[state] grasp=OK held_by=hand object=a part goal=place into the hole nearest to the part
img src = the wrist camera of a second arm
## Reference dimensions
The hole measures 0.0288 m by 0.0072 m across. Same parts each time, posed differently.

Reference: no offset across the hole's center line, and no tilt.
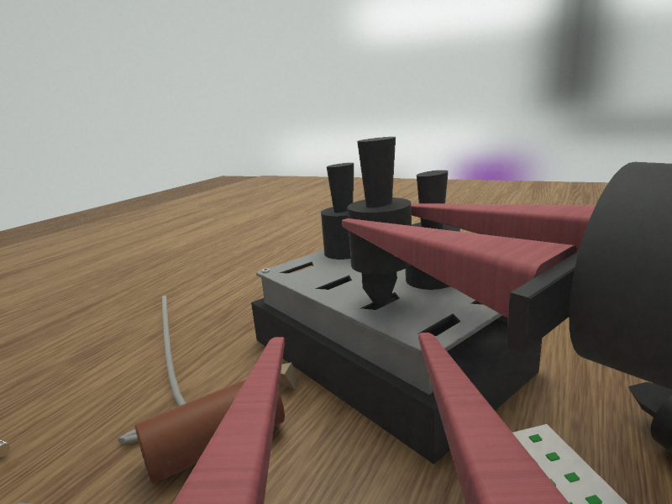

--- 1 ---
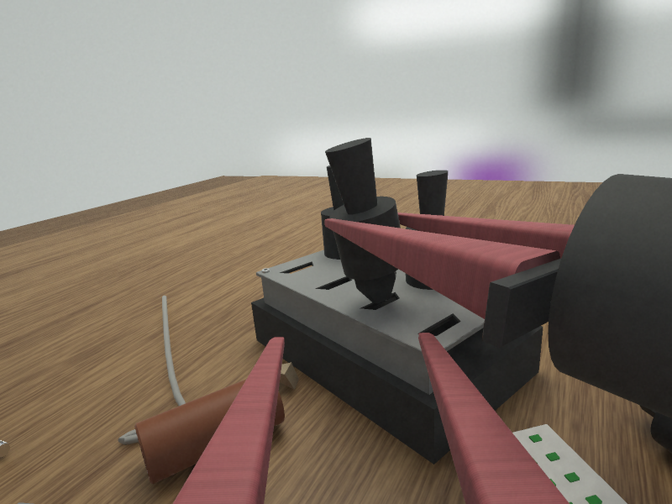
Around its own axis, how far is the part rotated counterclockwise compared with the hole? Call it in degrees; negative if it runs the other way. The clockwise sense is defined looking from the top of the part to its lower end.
-21
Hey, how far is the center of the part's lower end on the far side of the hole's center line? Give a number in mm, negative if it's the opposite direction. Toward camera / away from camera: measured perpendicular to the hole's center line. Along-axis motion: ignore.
0
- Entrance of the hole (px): (383, 301)
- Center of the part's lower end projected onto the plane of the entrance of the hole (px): (382, 301)

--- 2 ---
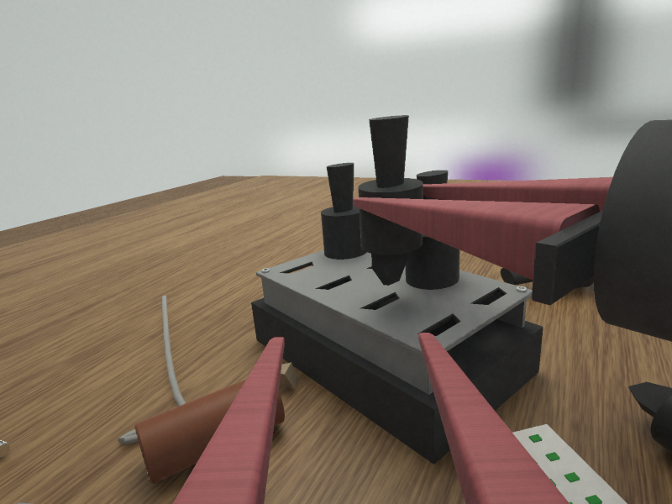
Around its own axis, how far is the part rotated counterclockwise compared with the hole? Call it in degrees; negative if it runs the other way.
-3
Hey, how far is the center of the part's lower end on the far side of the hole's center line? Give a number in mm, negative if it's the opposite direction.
4
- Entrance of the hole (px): (383, 301)
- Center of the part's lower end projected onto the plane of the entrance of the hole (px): (393, 299)

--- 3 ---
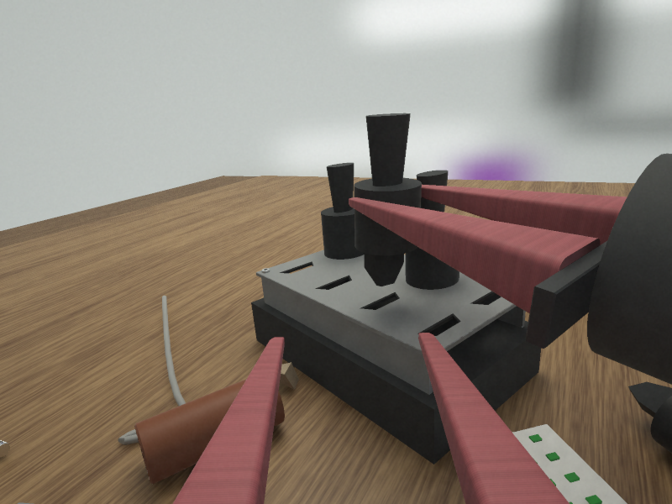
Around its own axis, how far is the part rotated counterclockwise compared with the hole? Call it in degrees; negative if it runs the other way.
-13
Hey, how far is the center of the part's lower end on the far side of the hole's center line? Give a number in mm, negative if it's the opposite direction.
-2
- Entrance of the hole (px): (383, 301)
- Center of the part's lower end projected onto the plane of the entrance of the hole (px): (387, 303)

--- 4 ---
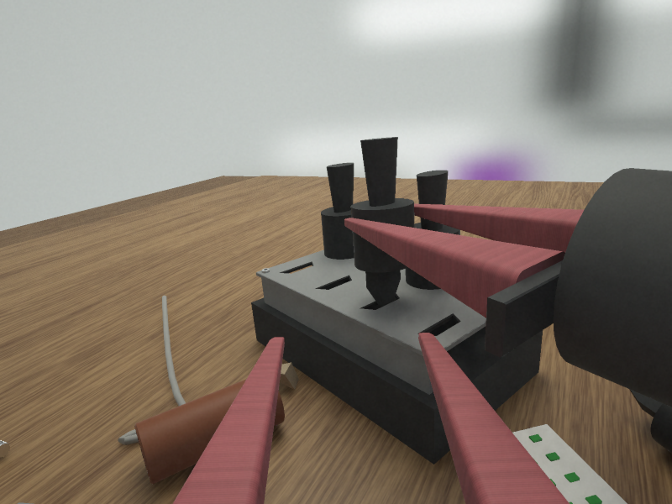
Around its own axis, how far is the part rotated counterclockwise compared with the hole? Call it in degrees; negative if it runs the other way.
1
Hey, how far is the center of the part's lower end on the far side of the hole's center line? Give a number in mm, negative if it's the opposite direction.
-1
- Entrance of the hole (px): (383, 301)
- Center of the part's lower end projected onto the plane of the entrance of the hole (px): (386, 302)

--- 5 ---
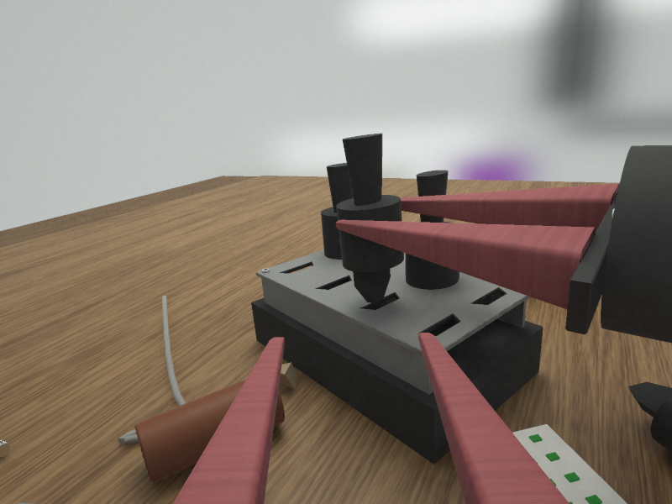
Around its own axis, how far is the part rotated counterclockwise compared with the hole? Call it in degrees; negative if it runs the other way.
-3
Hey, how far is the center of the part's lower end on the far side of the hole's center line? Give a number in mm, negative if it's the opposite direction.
-2
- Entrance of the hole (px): (383, 301)
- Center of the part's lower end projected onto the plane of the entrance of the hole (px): (376, 303)

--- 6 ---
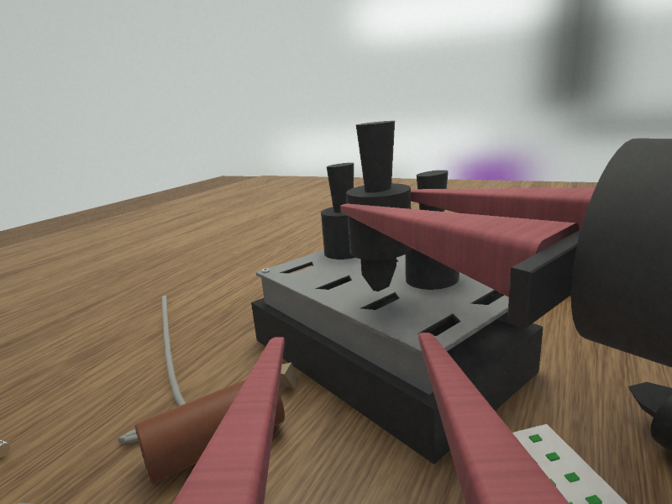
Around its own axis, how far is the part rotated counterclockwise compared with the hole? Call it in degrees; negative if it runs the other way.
0
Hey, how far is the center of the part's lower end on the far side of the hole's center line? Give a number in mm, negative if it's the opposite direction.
0
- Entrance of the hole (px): (383, 301)
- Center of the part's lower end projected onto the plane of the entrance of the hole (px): (382, 301)

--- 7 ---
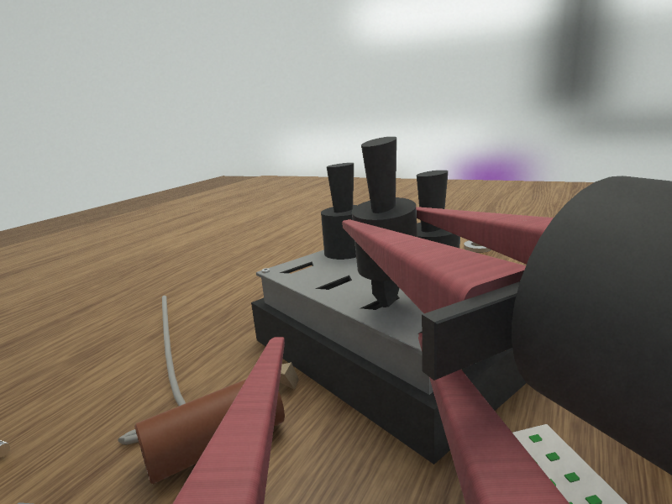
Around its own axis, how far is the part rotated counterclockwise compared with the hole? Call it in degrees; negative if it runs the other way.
12
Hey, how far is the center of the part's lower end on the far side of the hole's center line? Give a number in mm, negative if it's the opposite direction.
-3
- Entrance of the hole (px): (383, 301)
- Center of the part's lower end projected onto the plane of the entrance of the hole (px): (390, 304)
